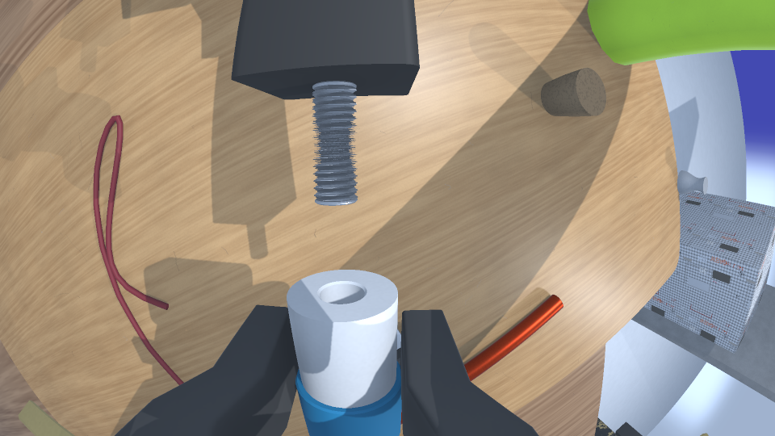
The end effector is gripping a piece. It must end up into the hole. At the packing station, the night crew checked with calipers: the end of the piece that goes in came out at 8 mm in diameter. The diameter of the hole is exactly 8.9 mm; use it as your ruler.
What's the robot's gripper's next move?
It's lined up and straight, so slide it straight in.
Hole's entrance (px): (341, 291)
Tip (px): (336, 201)
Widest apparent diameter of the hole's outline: 45 px
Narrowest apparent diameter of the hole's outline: 21 px
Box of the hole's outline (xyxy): [319, 281, 364, 303]
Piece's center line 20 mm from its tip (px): (334, 89)
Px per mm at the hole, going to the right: 5.1
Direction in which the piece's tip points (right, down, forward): [0.00, 0.97, 0.24]
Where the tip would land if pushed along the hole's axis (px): (340, 291)
